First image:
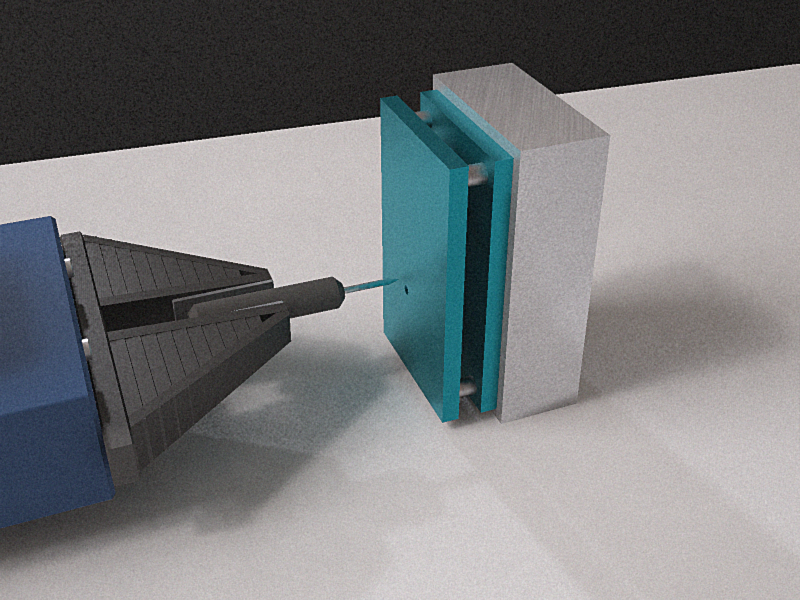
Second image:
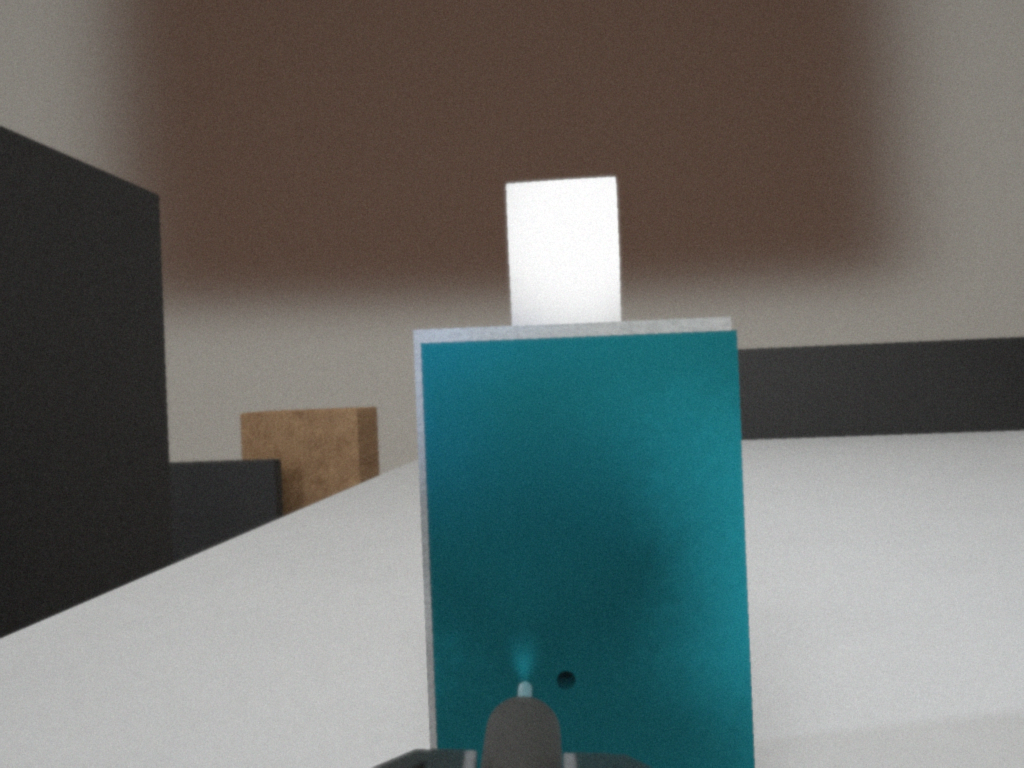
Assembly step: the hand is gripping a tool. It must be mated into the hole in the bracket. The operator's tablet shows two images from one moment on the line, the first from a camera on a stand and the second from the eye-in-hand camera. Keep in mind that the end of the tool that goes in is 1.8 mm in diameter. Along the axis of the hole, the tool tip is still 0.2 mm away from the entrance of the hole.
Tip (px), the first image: (398, 279)
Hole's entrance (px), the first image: (406, 289)
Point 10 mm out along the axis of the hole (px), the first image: (371, 297)
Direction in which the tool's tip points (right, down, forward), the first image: [0.93, -0.20, 0.29]
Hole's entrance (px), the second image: (566, 680)
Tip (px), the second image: (525, 681)
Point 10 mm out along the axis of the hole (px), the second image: (569, 706)
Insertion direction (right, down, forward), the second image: [0.02, 0.00, 1.00]
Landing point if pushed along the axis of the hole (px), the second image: (525, 681)
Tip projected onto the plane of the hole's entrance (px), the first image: (398, 279)

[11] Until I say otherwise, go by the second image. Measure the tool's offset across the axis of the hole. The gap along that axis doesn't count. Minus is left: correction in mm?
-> 5.6 mm

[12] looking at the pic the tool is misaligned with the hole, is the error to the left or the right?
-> to the left

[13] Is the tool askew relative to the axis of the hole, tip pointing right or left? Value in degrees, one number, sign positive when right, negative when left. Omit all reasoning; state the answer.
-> 0.7

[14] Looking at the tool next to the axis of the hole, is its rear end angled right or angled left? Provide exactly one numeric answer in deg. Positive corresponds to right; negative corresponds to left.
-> -0.7

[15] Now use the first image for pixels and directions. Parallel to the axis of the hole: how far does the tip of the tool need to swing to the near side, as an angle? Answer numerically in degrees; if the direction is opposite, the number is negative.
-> -0.6
